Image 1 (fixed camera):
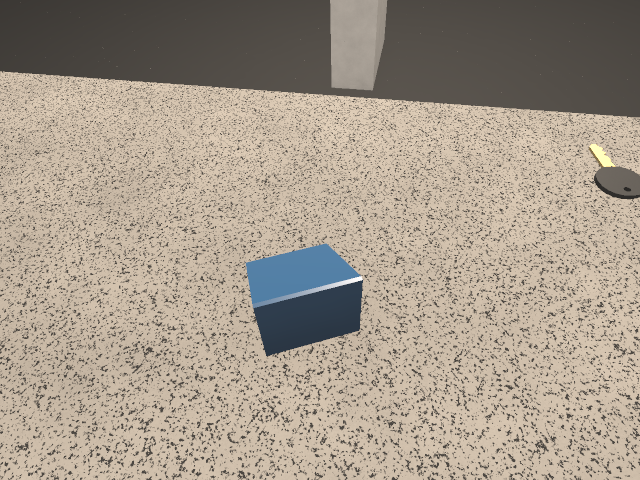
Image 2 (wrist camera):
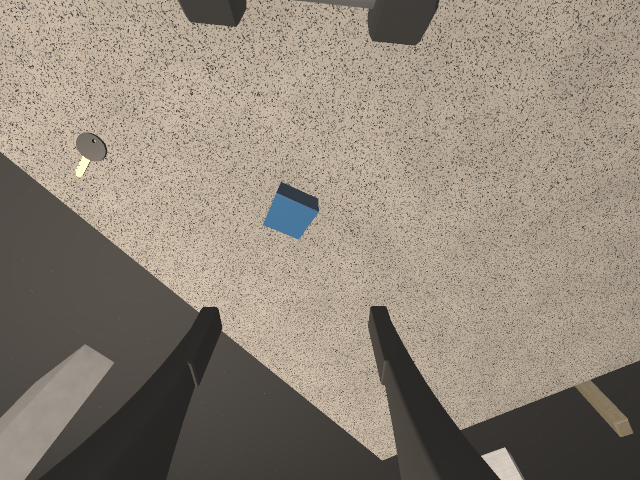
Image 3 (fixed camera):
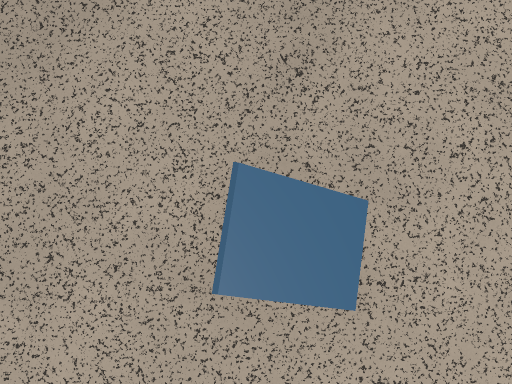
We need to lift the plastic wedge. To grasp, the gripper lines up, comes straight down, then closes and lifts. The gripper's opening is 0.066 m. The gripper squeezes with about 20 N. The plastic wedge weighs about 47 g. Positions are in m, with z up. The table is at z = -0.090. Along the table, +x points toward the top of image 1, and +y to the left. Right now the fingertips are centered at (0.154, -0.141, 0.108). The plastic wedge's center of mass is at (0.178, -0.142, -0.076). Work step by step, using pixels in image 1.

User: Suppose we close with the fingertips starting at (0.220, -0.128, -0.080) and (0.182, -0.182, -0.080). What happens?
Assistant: Open fingertips: (278, 233) and (387, 290)
Their height above the table: 0.010 m
Way in: clear.
The fingers overlap it by 0.013 m from their tips.
They meet a corner or a slope.
That's too steep for friction to hold.
Answer: It slips out of the fingers as they lift.
